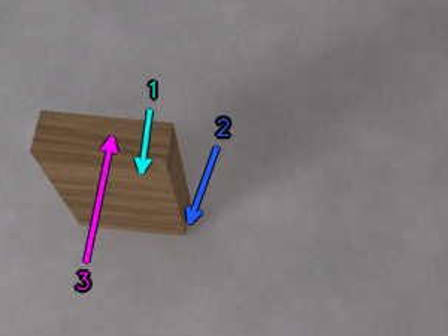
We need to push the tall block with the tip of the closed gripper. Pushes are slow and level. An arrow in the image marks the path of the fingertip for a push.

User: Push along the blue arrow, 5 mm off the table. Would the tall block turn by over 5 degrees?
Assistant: Yes.
